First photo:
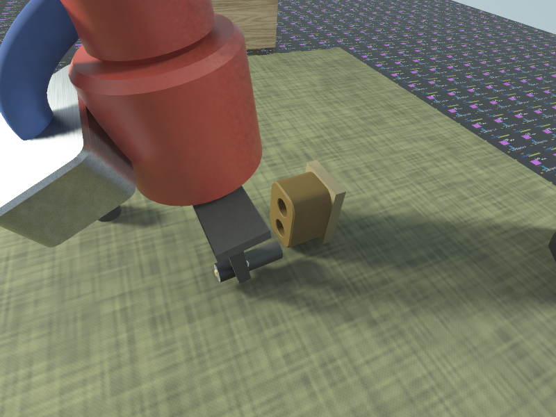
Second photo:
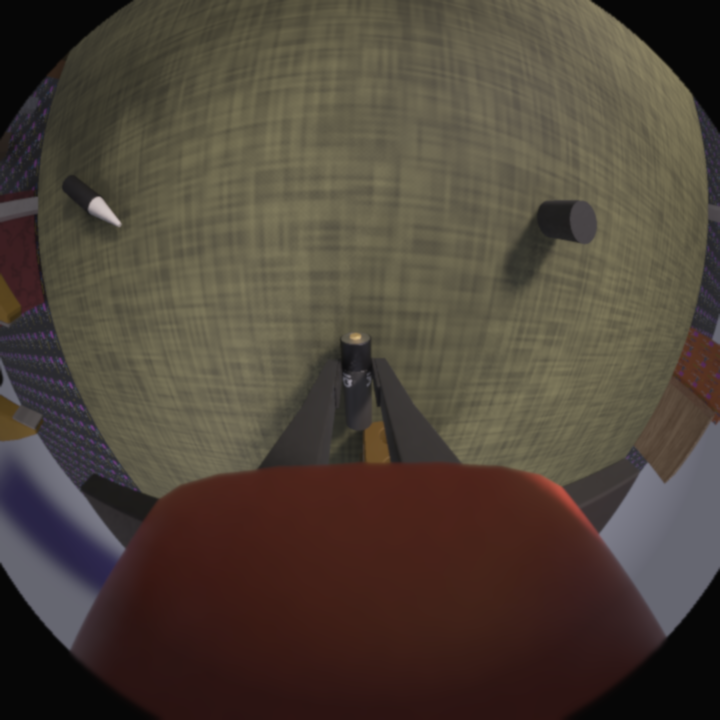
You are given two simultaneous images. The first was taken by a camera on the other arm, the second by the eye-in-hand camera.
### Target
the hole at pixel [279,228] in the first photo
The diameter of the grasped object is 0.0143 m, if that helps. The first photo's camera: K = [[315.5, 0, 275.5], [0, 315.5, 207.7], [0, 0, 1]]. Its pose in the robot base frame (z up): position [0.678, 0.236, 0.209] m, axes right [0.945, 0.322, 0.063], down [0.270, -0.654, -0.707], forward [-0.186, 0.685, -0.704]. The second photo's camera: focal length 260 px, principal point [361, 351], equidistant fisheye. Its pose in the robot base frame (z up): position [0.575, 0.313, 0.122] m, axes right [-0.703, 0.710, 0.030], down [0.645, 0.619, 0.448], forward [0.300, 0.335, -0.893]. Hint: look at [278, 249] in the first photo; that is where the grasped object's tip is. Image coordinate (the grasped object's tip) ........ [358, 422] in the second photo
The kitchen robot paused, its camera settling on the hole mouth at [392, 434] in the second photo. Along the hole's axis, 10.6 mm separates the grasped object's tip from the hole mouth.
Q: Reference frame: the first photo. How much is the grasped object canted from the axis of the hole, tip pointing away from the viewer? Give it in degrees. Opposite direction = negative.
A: 0
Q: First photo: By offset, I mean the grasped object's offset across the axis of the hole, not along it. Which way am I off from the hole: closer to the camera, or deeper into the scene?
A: Closer to the camera.
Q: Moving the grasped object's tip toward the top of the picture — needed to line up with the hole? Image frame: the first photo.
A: Yes
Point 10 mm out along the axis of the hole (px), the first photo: [268, 231]
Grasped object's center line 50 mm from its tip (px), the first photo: [217, 273]
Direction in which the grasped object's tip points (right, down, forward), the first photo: [0.89, -0.29, 0.36]
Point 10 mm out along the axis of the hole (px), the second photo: [393, 422]
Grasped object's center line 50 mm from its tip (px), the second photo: [355, 337]
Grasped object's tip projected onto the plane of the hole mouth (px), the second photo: [359, 435]
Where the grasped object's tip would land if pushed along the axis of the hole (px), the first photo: [290, 245]
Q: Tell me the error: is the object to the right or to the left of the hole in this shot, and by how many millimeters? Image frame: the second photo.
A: To the left, 18.8 millimeters
